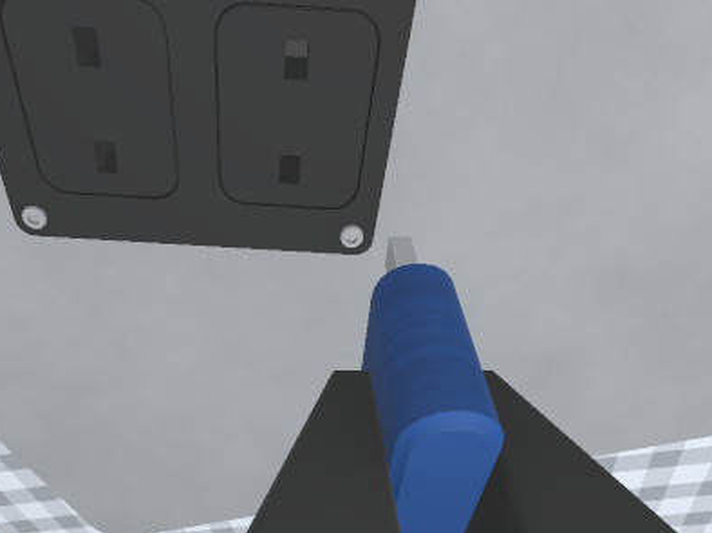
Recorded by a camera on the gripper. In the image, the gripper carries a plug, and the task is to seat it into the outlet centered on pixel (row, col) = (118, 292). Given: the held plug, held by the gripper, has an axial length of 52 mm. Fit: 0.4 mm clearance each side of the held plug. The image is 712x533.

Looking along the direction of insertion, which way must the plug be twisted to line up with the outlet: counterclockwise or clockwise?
clockwise
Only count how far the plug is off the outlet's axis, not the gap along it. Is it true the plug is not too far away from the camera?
No
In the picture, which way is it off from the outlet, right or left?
right
